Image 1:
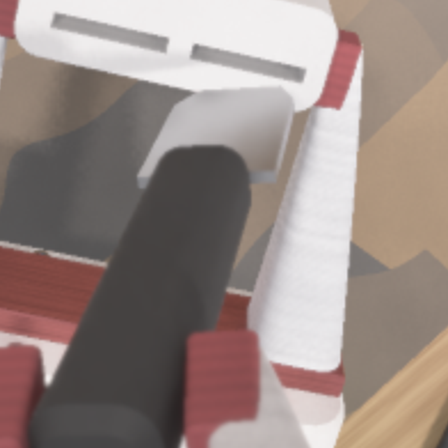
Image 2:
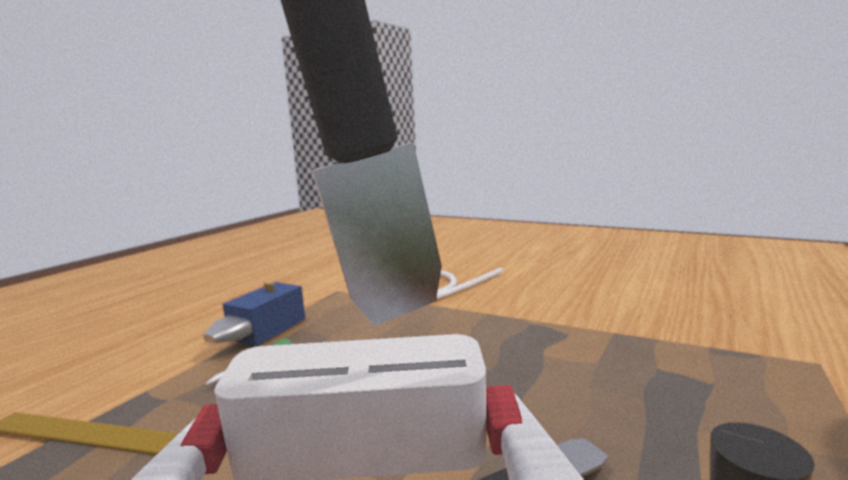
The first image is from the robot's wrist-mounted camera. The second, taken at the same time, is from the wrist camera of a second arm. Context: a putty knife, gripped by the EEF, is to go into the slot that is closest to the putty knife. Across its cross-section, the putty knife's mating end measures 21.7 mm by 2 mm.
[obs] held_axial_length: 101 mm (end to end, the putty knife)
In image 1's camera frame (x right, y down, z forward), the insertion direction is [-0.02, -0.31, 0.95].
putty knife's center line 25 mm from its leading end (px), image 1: (218, 148)
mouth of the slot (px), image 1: (248, 63)
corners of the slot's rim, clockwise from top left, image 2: (368, 365), (465, 359), (467, 367), (367, 373)
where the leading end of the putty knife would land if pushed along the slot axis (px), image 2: (409, 366)
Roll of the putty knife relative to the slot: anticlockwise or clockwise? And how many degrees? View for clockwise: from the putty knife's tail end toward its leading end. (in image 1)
21 degrees anticlockwise
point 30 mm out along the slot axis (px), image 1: (254, 131)
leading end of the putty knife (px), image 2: (405, 312)
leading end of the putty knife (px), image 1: (240, 90)
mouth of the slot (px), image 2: (417, 366)
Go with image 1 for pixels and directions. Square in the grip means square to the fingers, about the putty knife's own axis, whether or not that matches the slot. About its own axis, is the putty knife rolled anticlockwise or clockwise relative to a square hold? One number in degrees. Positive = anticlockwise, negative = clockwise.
+3
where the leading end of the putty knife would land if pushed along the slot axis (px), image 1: (238, 61)
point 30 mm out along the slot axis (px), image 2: (410, 245)
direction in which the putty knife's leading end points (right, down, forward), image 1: [0.15, -0.28, 0.95]
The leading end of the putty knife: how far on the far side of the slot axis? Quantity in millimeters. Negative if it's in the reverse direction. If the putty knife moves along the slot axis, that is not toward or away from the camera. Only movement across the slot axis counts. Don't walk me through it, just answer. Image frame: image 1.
-0.7
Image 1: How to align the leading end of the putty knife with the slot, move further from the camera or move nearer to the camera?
further
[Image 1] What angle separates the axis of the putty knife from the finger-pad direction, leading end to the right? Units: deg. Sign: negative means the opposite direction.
+10
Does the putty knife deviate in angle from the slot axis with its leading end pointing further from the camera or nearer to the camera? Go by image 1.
further
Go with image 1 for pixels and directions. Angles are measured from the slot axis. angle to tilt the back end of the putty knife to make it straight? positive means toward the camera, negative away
-3°
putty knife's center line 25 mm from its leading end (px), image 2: (377, 208)
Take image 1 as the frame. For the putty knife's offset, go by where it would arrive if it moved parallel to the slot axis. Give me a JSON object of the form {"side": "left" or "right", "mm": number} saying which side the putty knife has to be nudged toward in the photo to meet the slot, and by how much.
{"side": "right", "mm": 1.9}
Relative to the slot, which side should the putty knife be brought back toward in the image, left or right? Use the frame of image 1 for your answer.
Right
